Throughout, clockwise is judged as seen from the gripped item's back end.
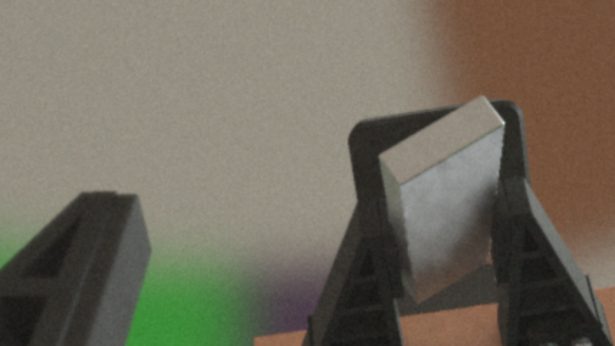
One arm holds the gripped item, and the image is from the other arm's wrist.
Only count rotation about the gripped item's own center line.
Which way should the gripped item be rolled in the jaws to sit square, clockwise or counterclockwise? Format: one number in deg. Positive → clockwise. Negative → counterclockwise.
-24
